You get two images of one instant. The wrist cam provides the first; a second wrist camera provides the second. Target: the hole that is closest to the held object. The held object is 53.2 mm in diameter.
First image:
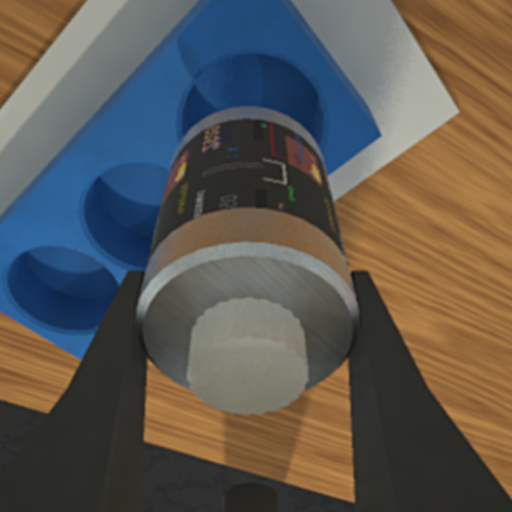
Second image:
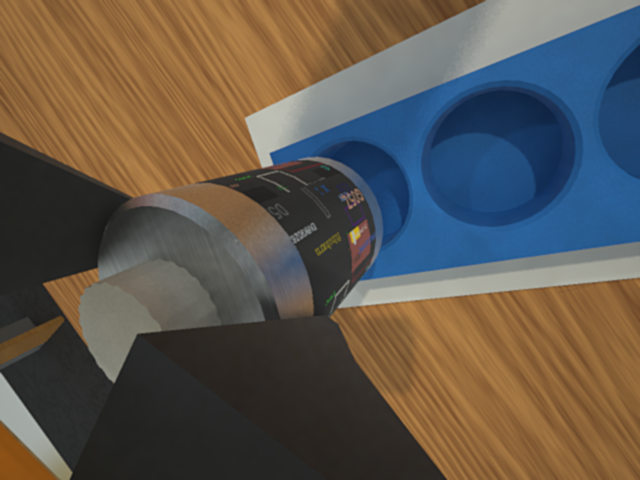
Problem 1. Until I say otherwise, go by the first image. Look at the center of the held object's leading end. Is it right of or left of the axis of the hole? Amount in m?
0.0019 m left
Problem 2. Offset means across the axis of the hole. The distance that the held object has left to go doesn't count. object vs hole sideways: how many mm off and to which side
1.9 mm, left
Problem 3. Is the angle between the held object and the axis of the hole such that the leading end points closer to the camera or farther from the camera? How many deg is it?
0 deg
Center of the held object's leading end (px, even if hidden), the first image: [247, 181]
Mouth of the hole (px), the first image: [252, 131]
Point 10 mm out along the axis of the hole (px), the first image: [252, 142]
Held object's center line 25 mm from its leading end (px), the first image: [247, 220]
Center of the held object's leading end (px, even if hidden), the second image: [320, 223]
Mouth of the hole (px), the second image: [351, 199]
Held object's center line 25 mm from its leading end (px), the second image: [289, 242]
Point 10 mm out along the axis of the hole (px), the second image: [344, 204]
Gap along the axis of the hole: 0.0412 m
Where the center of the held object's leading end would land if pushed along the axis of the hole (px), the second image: [354, 201]
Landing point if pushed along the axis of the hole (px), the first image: [247, 131]
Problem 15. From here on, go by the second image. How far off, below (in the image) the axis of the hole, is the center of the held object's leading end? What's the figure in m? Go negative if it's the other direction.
0.0007
